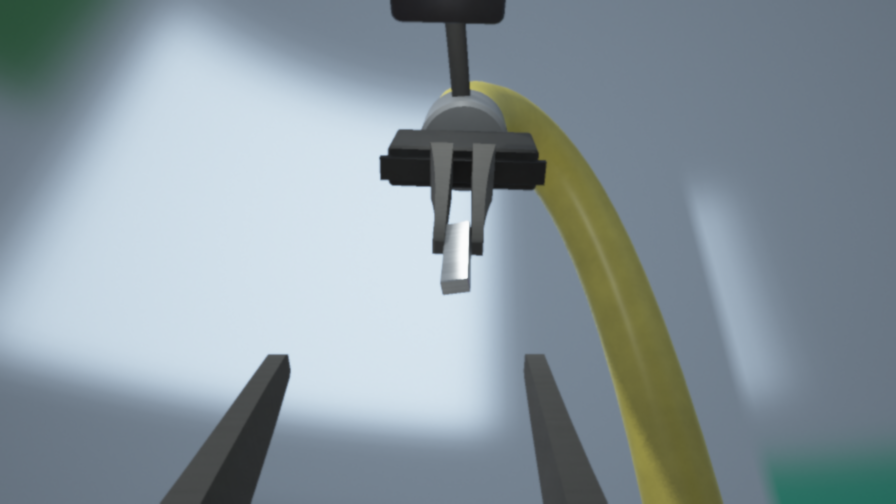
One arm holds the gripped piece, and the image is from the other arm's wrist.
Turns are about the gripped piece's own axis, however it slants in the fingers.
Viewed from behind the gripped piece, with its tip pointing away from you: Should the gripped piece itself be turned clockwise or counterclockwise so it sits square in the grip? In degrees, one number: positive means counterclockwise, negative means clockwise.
11
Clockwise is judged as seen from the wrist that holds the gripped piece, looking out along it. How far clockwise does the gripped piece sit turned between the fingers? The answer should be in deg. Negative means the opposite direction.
11
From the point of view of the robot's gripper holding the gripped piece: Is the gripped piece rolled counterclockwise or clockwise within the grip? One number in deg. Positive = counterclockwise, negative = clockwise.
-11
